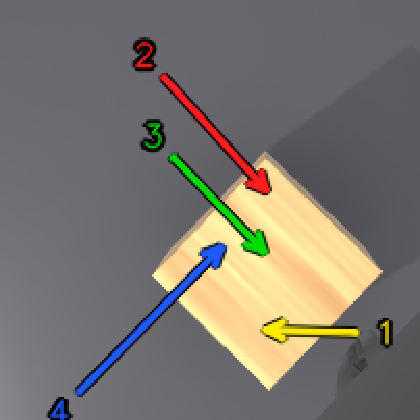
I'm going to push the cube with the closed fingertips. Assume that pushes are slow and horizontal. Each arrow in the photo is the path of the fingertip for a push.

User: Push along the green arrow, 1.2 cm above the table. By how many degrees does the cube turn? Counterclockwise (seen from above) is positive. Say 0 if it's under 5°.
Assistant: 0
